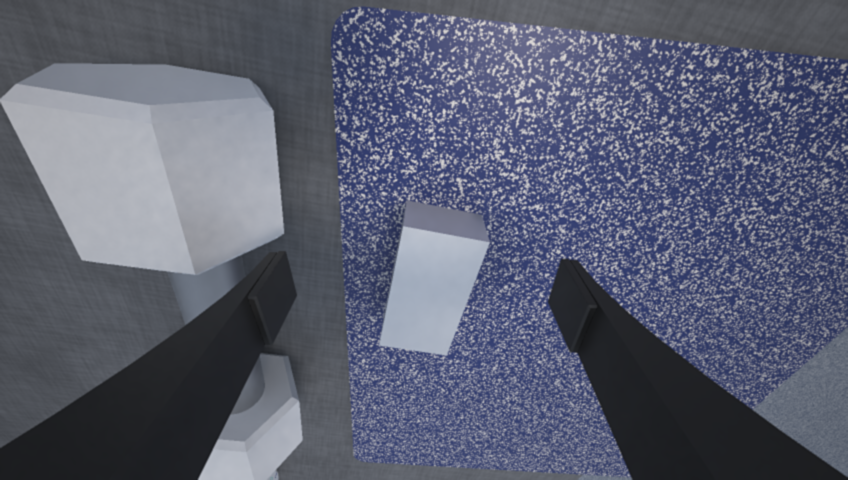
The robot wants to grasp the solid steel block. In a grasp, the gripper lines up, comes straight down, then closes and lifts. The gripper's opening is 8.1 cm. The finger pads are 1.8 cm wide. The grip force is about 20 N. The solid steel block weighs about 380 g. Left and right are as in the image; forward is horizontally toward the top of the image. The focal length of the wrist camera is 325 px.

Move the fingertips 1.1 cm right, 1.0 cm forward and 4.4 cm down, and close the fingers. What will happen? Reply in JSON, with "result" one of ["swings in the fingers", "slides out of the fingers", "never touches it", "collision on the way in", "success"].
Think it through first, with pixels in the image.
Open fingertips: (352, 186) and (551, 192)
Their height above the table: 0.2 cm
Way in: clear.
The fingers overlap it by 2.0 cm from their tips.
They meet a corner or a slope.
That's too steep for friction to hold.
Answer: {"result": "slides out of the fingers"}
